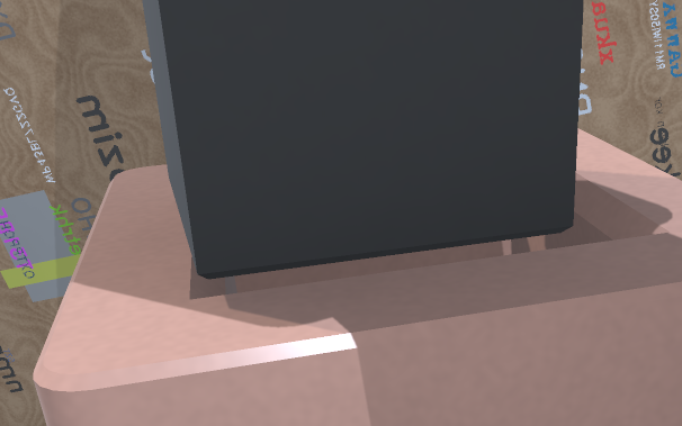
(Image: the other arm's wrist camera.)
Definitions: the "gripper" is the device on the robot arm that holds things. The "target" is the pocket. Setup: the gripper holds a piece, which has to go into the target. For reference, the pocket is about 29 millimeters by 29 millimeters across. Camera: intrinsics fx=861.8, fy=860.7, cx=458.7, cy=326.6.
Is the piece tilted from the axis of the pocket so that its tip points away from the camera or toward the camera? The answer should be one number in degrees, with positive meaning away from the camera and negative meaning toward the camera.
-0.6

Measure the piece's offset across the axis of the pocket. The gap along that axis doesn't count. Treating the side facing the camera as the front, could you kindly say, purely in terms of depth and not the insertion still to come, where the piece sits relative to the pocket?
In front of it

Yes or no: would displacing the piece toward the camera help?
No

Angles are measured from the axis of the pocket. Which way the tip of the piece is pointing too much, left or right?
It points too much to the left.

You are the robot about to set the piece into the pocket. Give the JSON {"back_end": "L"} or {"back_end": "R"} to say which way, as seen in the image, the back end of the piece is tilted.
{"back_end": "R"}

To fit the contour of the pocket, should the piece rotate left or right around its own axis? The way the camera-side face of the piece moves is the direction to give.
Left

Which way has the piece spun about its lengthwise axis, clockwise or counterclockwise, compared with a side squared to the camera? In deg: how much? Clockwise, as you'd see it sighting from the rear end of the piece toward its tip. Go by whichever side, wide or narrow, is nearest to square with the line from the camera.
Counterclockwise, 13.3°

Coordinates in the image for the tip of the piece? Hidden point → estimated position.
(351, 207)

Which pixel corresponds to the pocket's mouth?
(396, 198)

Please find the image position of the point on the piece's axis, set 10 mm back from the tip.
(342, 77)

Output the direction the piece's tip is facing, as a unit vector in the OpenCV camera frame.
[0.01, 0.91, 0.41]

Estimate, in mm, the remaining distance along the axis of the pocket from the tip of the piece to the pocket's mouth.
0.7 mm

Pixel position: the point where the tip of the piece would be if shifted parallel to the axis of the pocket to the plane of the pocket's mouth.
(351, 215)

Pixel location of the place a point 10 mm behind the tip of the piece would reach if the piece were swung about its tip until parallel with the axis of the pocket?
(337, 77)

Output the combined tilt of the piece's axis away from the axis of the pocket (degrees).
2.4°
